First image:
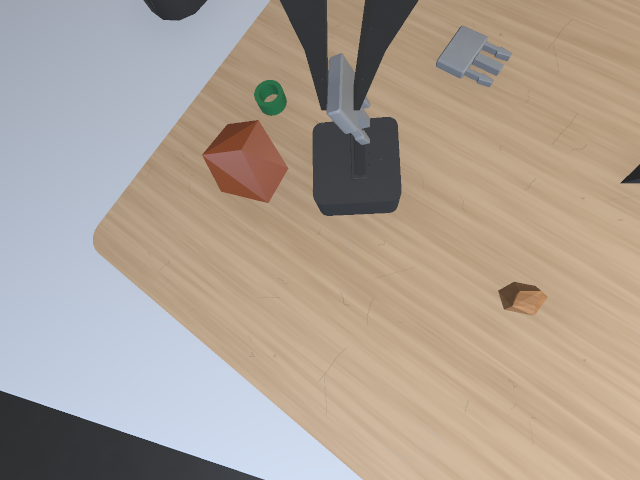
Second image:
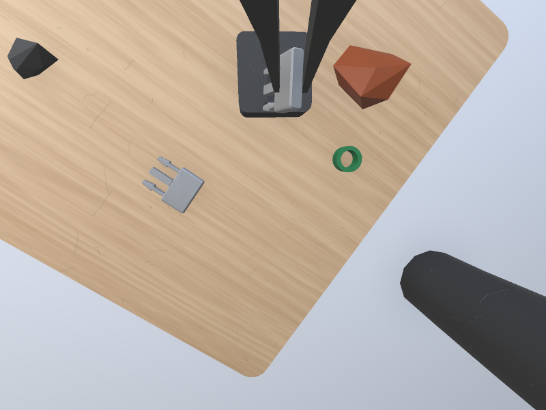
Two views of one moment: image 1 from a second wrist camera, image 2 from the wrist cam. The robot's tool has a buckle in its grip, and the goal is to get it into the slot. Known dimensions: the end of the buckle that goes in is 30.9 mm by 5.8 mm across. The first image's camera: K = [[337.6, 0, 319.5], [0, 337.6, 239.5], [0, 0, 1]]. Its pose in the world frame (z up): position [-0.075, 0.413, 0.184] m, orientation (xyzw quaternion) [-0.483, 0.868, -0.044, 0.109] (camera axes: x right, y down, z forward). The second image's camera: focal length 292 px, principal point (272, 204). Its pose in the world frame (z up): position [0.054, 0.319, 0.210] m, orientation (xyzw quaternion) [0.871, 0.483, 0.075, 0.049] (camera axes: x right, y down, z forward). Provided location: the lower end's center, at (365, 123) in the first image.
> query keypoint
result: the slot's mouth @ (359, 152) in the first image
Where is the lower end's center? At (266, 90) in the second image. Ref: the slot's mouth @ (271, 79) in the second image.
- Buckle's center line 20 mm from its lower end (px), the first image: (352, 106)
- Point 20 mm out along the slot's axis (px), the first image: (358, 138)
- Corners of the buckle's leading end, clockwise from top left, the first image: (361, 105), (370, 102), (369, 143), (361, 145)
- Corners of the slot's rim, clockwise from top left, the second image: (266, 56), (275, 56), (276, 100), (267, 100)
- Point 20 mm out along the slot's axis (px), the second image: (273, 71)
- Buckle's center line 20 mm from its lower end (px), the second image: (279, 85)
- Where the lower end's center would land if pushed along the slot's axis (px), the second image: (265, 95)
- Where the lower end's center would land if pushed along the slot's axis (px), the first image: (366, 135)
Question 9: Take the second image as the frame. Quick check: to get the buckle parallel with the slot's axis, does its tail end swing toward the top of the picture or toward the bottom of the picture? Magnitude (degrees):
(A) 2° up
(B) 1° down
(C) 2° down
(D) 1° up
A
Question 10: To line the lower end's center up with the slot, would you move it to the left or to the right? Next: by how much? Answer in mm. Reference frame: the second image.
4.6 mm right
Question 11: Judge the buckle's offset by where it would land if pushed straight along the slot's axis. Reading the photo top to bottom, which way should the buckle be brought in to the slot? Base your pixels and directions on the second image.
Toward the top
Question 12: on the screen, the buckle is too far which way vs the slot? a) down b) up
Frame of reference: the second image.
a
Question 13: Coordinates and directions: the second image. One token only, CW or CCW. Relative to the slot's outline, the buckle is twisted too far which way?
CW
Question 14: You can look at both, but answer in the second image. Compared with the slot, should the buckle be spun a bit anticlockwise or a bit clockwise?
anticlockwise
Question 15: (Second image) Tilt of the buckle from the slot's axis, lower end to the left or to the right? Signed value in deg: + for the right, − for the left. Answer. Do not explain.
-21
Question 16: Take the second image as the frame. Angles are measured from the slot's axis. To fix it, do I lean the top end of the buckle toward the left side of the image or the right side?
Left side
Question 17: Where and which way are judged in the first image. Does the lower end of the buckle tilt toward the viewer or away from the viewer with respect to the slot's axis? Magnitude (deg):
3° toward
